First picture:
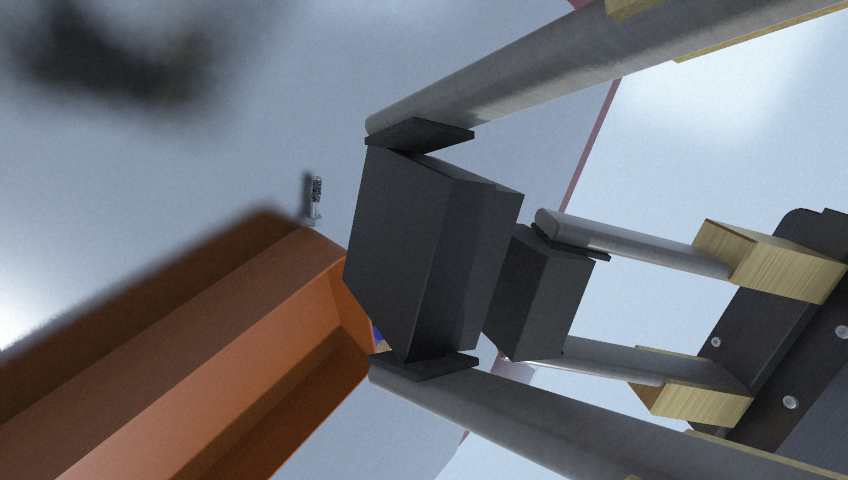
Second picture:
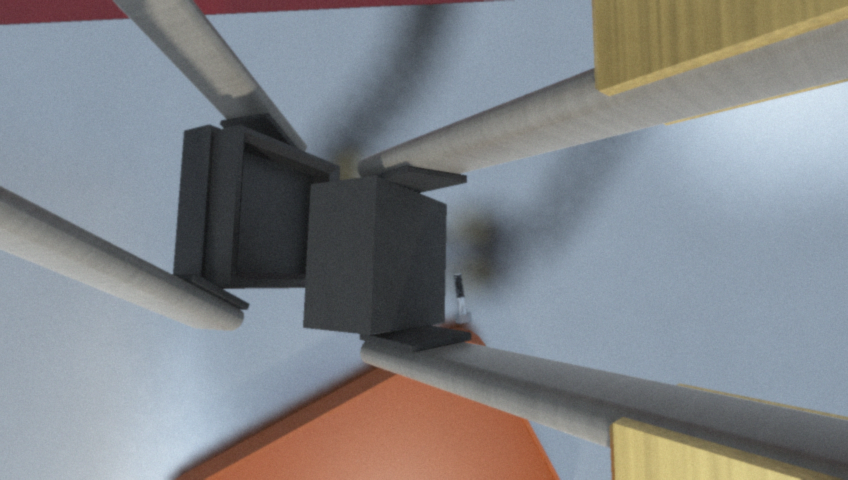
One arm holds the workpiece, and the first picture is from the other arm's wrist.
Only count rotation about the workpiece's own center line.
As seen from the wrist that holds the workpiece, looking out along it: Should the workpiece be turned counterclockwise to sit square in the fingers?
yes

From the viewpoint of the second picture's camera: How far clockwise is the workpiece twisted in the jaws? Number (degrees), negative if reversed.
+5

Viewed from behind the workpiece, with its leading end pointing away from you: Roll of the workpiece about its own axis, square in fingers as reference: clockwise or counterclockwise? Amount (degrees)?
5 degrees clockwise

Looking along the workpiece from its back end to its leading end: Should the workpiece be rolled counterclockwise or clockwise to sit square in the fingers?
counterclockwise
